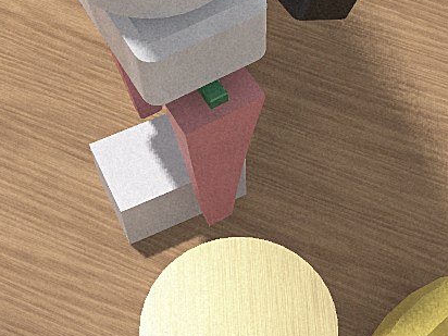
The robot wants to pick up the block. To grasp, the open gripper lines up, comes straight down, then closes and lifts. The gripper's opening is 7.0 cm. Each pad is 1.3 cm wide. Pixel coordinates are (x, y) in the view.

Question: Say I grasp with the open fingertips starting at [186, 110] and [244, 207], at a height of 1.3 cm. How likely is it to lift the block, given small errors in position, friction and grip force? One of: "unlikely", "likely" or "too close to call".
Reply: likely
